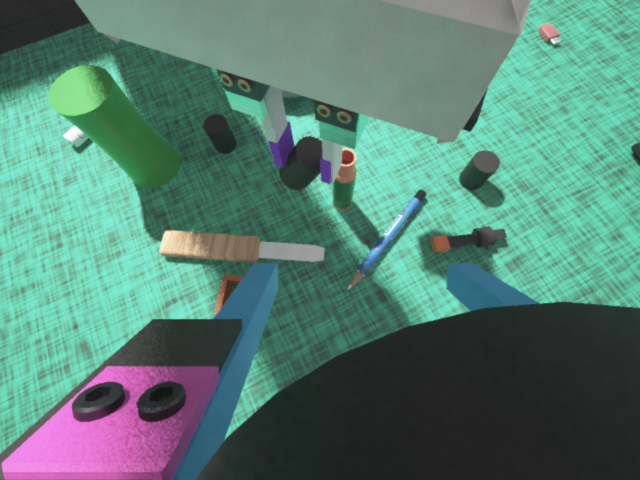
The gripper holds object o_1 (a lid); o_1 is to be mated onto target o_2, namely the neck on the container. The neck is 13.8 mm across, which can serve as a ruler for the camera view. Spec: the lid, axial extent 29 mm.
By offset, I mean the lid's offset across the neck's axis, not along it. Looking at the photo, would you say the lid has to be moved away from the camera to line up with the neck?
Yes

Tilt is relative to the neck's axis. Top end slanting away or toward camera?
toward

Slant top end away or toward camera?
away

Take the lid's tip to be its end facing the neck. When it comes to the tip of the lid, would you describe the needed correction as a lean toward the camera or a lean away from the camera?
Toward

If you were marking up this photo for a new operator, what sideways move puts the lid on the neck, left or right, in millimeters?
Right, 33.5 mm

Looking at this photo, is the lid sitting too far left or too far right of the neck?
It's sitting too far left.

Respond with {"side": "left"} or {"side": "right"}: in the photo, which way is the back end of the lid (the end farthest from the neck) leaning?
{"side": "right"}

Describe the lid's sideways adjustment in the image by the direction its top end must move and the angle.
Left, 27°

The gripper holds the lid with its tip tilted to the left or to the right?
The tip is tilted to the left.
